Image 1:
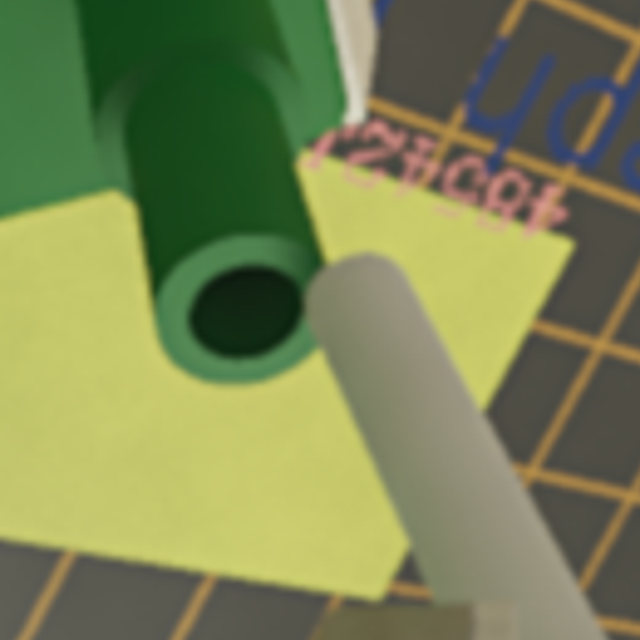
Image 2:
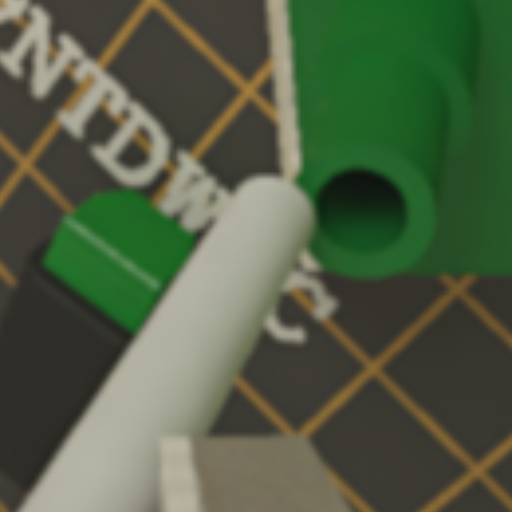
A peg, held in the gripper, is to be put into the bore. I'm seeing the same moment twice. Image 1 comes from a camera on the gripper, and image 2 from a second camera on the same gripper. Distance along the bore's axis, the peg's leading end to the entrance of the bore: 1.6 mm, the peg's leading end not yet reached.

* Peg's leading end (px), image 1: (357, 298)
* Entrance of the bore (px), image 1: (246, 312)
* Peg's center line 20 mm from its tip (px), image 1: (453, 490)
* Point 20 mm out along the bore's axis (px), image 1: (295, 516)
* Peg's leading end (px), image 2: (271, 216)
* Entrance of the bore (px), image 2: (361, 211)
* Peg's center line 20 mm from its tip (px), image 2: (203, 331)
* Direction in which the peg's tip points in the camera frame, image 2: [0.37, -0.26, 0.89]
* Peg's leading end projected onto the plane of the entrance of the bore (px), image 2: (274, 209)
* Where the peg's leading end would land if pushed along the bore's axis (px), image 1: (353, 284)

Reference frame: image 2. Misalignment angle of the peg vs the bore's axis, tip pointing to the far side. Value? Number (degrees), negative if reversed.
-2

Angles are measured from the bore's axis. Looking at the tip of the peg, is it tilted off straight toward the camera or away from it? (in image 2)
Toward

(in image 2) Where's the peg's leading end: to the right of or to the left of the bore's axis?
Left

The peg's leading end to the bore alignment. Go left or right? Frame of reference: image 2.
Right

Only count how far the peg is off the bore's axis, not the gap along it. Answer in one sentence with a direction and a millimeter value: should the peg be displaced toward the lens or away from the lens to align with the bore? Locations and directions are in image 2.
It should be displaced 2.3 mm toward the lens.

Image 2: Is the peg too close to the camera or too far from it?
Too far

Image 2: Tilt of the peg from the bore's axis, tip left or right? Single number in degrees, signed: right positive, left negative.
5

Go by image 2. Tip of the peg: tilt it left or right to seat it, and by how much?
Left by 5°
